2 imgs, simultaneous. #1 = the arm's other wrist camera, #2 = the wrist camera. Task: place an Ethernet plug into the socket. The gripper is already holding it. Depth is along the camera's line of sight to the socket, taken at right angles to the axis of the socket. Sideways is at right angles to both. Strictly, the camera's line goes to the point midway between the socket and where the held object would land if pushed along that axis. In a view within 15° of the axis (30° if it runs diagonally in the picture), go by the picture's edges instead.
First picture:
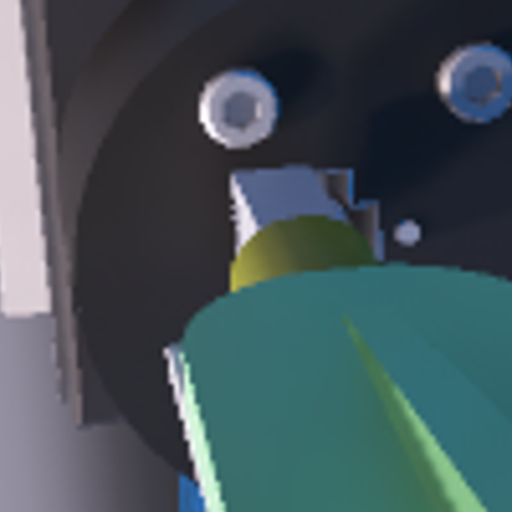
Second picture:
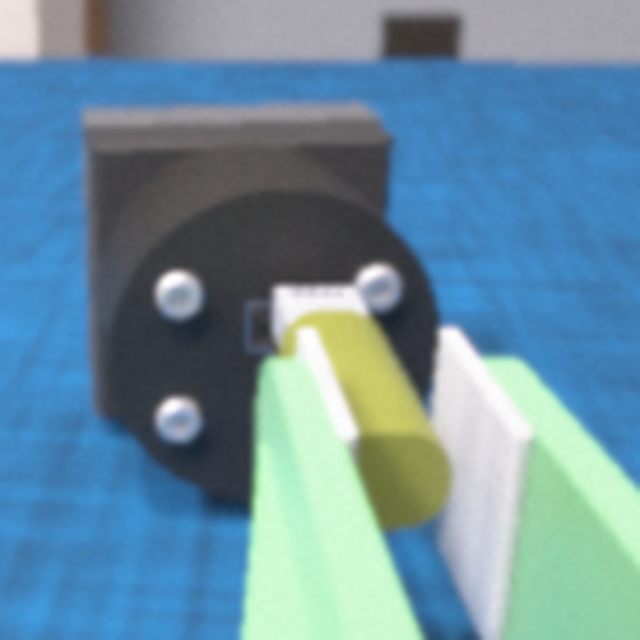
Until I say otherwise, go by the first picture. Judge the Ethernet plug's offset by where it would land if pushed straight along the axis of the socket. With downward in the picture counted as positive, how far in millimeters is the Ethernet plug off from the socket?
-2 mm
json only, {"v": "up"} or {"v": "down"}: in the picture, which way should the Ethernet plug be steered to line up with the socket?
{"v": "down"}
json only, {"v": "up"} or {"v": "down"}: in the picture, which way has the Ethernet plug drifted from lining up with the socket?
{"v": "up"}
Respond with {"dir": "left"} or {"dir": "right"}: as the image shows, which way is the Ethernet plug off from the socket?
{"dir": "left"}
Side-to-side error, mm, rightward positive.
-4 mm
